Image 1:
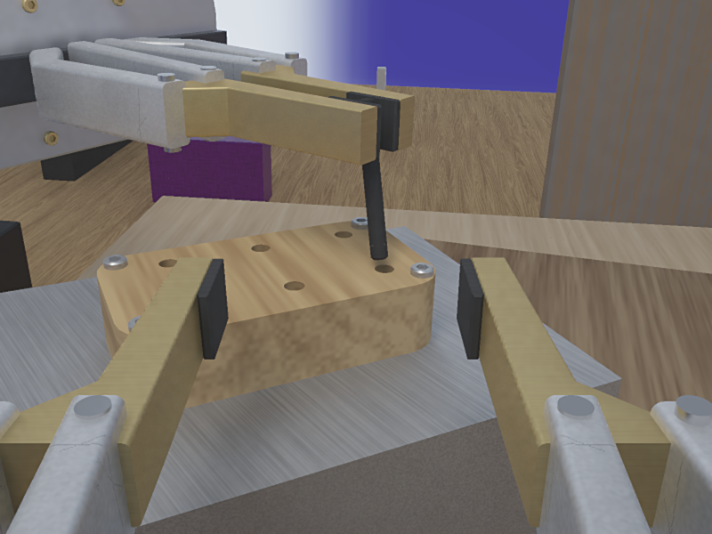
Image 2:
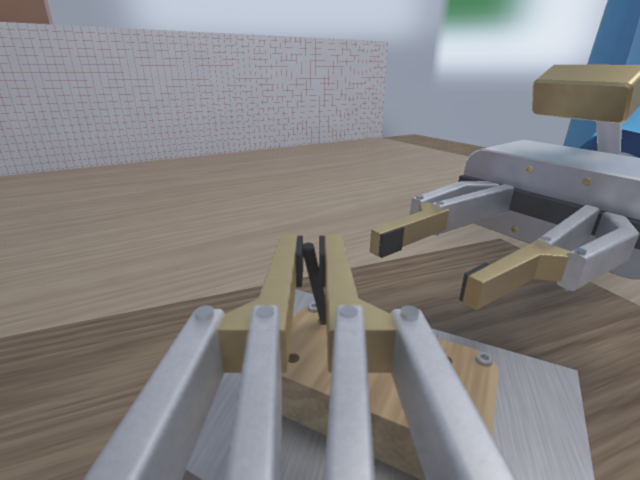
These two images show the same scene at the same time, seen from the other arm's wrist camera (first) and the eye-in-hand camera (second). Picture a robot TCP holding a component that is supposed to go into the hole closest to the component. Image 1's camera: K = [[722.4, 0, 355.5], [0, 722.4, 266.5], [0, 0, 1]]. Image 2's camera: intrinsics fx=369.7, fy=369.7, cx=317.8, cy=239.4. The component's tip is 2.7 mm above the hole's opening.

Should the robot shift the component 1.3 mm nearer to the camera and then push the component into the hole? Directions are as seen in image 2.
No. That move goes the wrong way. Tilt the component's top 8.8° to the right and 15.7° further from the camera, pivoting on its bottom. Shift the component 1.3 mm further from the camera. Then slide it straight in.
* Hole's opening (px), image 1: (384, 268)
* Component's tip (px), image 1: (379, 259)
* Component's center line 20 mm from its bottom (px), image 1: (372, 184)
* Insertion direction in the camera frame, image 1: [-0.02, 0.90, 0.42]
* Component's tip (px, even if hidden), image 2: (324, 318)
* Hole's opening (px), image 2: (323, 321)
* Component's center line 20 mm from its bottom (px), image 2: (317, 287)
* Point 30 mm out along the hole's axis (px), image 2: (323, 260)
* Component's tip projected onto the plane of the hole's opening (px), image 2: (324, 323)
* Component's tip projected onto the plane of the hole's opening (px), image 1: (379, 268)

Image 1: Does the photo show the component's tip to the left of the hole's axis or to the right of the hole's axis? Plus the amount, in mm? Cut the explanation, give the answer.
1.3 mm left
